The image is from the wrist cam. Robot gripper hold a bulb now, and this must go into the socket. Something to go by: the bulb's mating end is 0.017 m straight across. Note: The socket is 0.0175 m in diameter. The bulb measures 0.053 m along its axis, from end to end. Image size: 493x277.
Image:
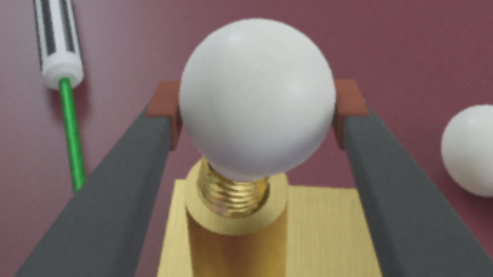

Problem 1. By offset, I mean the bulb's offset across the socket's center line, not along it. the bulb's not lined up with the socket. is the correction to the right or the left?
to the right
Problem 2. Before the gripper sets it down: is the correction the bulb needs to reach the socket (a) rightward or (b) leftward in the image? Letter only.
a
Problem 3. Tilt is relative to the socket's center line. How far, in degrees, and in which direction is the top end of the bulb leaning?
10° to the right
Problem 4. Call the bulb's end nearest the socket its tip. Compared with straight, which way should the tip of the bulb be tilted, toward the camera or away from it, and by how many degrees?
Toward the camera, 7°
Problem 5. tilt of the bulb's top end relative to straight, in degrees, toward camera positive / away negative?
+7°
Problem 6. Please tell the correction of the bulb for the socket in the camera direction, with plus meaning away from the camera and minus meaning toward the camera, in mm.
+5 mm
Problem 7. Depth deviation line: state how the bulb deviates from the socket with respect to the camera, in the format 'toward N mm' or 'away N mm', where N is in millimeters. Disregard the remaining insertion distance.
toward 5 mm
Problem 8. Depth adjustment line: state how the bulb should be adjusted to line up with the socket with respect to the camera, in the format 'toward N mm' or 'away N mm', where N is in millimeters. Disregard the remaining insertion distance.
away 5 mm
